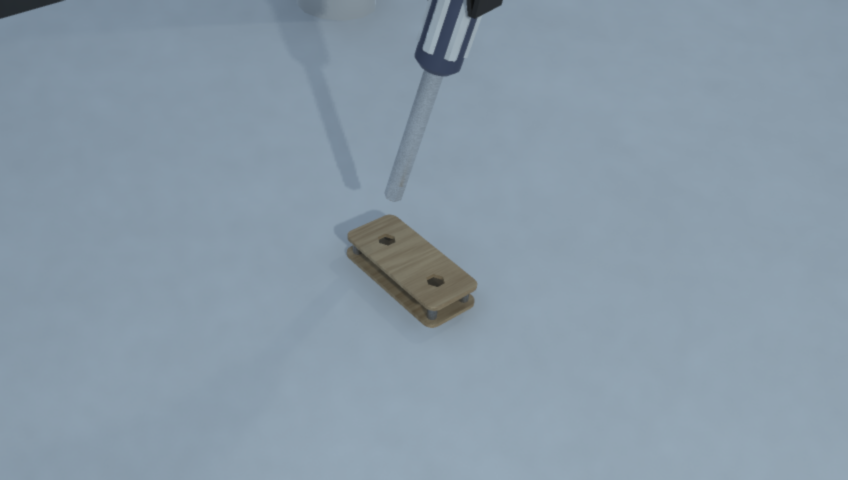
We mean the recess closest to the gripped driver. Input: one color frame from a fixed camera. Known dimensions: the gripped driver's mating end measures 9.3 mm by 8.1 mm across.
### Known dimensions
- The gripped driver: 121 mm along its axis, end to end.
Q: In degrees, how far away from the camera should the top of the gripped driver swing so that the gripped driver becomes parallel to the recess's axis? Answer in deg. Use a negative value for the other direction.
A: -2
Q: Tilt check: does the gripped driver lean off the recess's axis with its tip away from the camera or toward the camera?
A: Toward
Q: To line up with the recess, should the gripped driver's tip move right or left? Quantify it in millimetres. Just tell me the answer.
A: Left, 1 mm
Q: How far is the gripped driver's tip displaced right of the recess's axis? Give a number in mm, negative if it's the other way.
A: 1
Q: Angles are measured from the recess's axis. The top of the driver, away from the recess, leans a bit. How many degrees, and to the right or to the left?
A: 12° to the right
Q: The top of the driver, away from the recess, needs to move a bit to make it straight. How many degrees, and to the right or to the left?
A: 12° to the left
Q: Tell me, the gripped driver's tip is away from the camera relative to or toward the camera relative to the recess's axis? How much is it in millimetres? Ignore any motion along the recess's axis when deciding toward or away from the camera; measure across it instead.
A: Away, 7 mm
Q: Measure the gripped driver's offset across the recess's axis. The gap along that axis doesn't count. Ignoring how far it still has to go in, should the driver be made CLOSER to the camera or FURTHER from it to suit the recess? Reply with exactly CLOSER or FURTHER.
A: CLOSER
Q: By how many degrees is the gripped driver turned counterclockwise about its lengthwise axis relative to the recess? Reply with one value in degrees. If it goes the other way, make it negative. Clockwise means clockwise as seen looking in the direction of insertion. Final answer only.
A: 1
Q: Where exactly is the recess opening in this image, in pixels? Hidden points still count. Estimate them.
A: (386, 239)
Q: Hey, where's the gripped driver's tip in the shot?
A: (392, 197)
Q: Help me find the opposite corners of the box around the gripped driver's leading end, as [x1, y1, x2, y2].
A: [385, 192, 399, 201]
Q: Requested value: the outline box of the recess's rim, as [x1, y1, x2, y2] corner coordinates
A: [378, 233, 395, 245]
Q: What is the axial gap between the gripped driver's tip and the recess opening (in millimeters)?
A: 21 mm
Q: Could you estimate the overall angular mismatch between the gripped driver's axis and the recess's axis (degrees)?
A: 12°
